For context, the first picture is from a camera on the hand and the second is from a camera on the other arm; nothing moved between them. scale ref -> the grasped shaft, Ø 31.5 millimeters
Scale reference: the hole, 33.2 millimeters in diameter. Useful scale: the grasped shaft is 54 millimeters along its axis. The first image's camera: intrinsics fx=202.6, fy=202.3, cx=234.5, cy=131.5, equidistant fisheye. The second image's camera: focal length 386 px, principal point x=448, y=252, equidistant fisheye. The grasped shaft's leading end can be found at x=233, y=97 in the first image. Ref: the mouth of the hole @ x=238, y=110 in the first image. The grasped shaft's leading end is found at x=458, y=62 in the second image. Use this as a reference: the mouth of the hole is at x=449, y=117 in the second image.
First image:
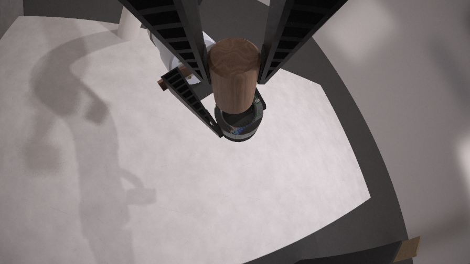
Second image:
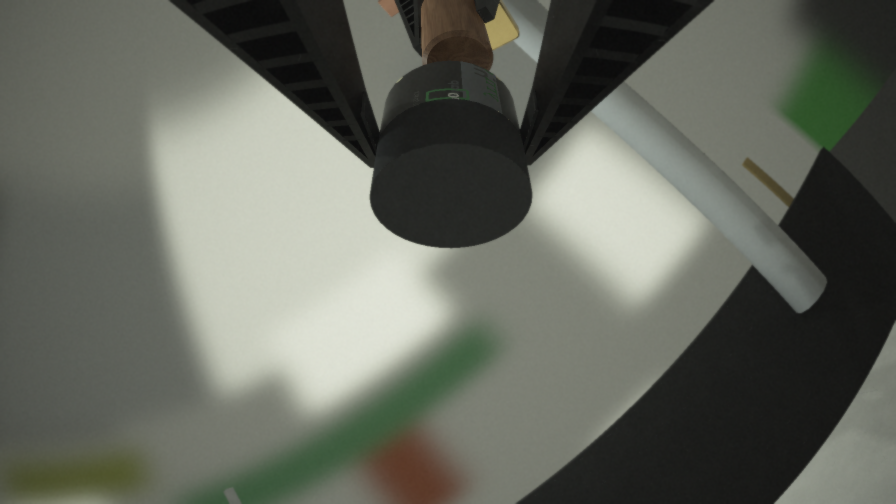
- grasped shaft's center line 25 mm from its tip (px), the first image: x=234, y=80
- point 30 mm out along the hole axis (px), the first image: x=239, y=99
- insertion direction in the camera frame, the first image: [0.00, 0.21, 0.98]
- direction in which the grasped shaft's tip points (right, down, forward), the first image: [-0.01, 0.30, 0.95]
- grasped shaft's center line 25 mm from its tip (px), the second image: x=454, y=35
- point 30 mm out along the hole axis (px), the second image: x=448, y=75
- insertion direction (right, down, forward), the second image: [0.01, 0.85, -0.53]
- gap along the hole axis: 37.3 mm
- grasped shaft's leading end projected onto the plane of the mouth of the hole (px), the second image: x=461, y=112
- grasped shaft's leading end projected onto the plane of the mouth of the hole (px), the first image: x=233, y=111
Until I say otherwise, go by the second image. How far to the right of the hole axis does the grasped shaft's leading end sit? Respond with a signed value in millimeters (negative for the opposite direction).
4.3
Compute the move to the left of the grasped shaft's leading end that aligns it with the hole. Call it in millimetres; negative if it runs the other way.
4.3
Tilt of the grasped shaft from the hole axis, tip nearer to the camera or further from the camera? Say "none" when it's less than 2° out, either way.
further
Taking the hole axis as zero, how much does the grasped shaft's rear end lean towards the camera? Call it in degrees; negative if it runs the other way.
4.1
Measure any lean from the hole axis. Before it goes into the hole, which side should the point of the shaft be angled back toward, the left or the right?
It should be angled back toward the left.
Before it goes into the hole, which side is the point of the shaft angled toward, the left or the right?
It's angled toward the right.
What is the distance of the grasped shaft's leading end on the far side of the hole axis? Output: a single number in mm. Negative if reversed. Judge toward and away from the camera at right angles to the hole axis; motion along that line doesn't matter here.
-2.1
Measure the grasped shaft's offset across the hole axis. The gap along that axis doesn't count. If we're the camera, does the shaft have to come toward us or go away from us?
away from us
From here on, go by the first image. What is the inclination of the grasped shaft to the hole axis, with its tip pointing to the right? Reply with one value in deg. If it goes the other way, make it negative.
-0.1
